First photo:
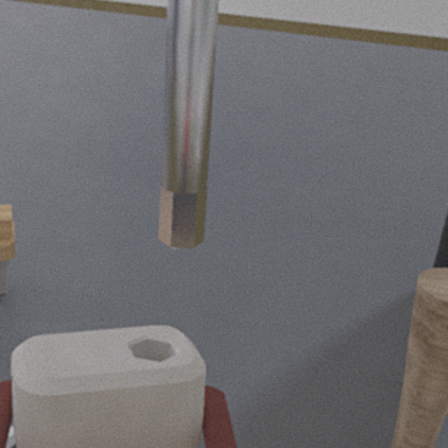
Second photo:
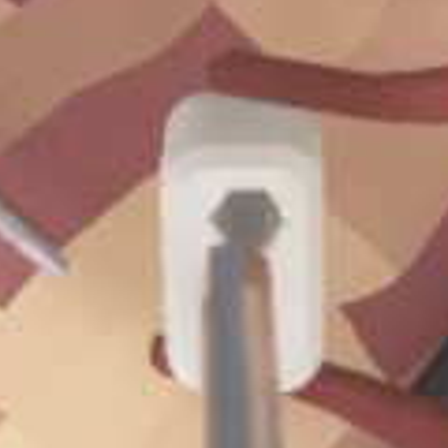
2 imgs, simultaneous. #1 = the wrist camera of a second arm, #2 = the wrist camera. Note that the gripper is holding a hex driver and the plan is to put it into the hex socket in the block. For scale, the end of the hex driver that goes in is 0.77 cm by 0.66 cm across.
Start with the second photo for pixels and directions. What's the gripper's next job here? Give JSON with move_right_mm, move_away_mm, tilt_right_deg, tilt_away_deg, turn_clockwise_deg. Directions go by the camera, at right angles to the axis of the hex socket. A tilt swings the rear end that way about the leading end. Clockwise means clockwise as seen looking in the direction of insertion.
{"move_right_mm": 1.3, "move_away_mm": 4.6, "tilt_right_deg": -2, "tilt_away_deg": 0, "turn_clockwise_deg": 16}
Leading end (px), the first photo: [181, 242]
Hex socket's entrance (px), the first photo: [153, 347]
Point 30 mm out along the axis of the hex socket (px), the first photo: [158, 181]
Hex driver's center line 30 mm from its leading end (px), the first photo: [190, 63]
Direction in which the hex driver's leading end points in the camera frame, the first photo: [-0.01, 0.95, 0.32]
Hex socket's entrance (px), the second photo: [248, 220]
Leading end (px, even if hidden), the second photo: [235, 267]
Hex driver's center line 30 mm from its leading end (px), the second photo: [241, 426]
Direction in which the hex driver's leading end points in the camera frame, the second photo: [-0.03, -0.60, 0.80]
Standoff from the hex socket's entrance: 18.8 mm
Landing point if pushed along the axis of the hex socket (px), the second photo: [236, 183]
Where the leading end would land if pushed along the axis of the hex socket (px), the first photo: [176, 342]
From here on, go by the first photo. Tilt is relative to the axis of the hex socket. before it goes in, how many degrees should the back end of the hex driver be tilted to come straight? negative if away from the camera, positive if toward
-2°
